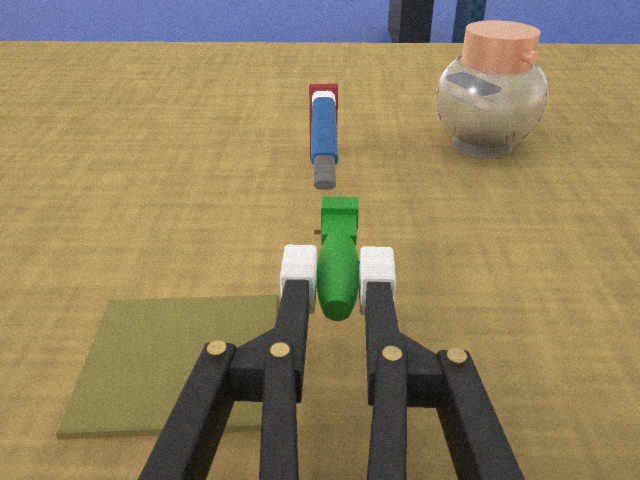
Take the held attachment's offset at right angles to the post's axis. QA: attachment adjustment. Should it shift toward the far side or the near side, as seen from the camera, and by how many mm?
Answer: Near side, 5.8 mm

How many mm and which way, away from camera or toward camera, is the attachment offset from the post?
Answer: 5.8 mm away from the camera.

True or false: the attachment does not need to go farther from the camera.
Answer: True

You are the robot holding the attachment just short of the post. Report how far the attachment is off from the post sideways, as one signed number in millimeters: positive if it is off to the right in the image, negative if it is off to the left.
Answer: +5.2 mm

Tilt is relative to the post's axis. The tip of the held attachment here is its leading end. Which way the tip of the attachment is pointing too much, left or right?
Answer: It points too much to the right.

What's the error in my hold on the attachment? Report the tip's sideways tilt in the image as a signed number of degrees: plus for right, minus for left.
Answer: 3°
